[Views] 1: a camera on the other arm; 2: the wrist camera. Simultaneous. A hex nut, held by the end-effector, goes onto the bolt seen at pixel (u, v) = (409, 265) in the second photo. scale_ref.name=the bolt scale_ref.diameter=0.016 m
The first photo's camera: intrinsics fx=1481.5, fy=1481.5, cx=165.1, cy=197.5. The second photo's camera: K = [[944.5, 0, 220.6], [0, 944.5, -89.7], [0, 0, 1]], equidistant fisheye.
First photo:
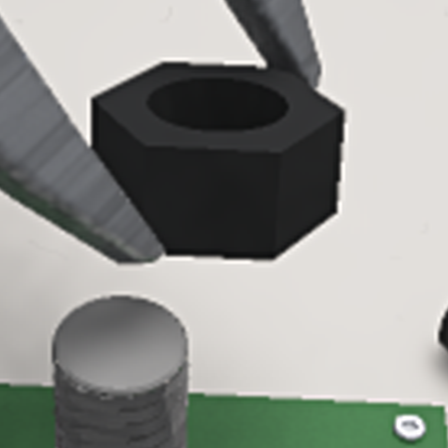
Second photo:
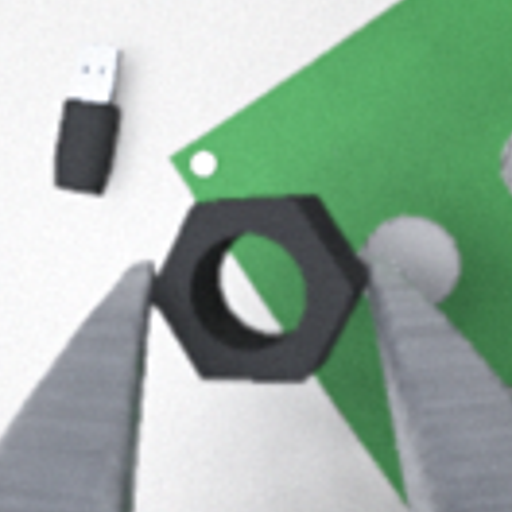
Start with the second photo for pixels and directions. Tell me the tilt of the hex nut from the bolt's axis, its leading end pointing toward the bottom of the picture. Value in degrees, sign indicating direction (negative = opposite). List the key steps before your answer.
Leading end at [274, 279]
10 mm back along its center line: [254, 289]
If it were straight, that would be at [269, 279]
The difference has a component of 10.1 px toward the bottom of the picture
At about 7.03 px/mm, that's 10.1 / 7.03 = 1.4 mm
Its back end leans asin(1.4 / 10) = 8° that way, so its leading end points toward the top of the picture
Answer: -8
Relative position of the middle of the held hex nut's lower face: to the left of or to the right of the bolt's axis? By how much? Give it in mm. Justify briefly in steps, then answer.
Leading end at [274, 279], bolt at [409, 265]
Gap along the axis ≈ 4.8 mm
Pushed straight on, it lands at [277, 279]
Its miss has a component of 132.9 px left
Scale that way ≈ 6.52 px/mm
Offset = 132.9 / 6.52 = 20.4 mm
Answer: 20.4 mm left
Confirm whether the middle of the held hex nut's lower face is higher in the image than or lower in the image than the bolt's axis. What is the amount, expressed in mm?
1.6 mm lower
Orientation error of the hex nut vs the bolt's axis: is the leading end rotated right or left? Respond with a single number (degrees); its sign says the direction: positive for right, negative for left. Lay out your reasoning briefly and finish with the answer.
Leading end at [274, 279]
10 mm back along its center line: [254, 289]
If it were straight, that would be at [269, 279]
The difference has a component of 15.1 px left
At about 7.18 px/mm, that's 15.1 / 7.18 = 2.1 mm
Its back end leans asin(2.1 / 10) = 12° that way, so its leading end points right
Answer: 12
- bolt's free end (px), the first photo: [120, 340]
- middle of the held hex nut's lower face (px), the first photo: [213, 208]
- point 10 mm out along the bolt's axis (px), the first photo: [120, 277]
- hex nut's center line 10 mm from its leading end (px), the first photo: [216, 132]
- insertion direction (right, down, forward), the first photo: [-0.02, 0.75, 0.66]
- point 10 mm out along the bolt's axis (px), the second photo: [413, 263]
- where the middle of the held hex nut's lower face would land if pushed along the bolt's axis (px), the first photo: [211, 237]
